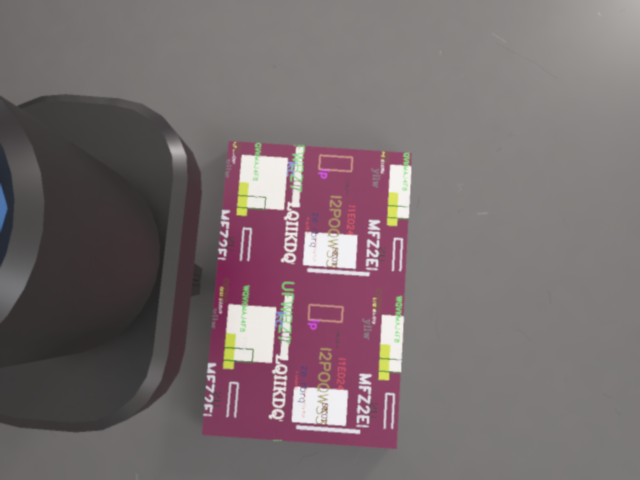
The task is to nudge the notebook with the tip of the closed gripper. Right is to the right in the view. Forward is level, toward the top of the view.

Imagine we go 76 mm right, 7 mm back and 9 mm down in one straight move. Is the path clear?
No
